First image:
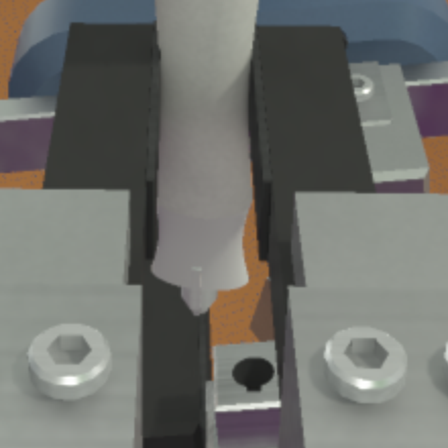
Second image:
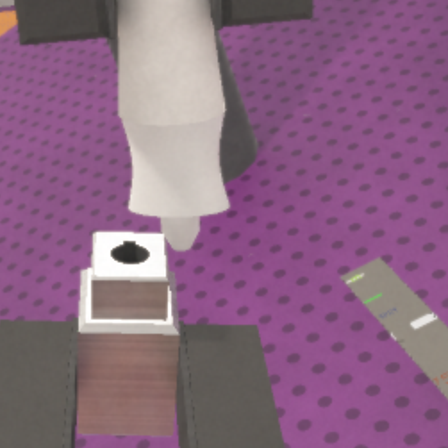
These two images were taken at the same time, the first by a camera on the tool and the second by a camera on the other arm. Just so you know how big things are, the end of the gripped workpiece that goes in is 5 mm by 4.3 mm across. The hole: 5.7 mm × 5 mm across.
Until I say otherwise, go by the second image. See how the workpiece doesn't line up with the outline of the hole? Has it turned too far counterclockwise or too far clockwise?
clockwise
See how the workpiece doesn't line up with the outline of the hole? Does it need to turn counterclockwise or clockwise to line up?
counterclockwise
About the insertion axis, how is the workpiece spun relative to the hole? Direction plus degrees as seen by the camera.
CW 9.7°
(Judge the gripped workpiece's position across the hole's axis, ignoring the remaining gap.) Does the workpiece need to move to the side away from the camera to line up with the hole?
Yes
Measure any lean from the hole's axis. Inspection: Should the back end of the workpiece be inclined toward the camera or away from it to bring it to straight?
The back end should be inclined 3.8° toward the camera.
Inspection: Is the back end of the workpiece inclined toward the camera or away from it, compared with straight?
The back end is inclined 3.8° away from the camera.
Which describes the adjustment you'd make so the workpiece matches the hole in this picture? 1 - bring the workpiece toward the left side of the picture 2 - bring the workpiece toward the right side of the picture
1
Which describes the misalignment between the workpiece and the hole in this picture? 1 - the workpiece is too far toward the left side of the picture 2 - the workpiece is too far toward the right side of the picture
2
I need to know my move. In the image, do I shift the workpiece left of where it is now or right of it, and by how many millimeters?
Left of it, 6.1 mm
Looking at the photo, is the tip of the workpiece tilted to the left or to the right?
To the right.
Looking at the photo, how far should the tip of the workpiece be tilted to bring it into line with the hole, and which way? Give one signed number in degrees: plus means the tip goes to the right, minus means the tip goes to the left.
-6.8°
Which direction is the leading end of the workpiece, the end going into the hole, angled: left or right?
right
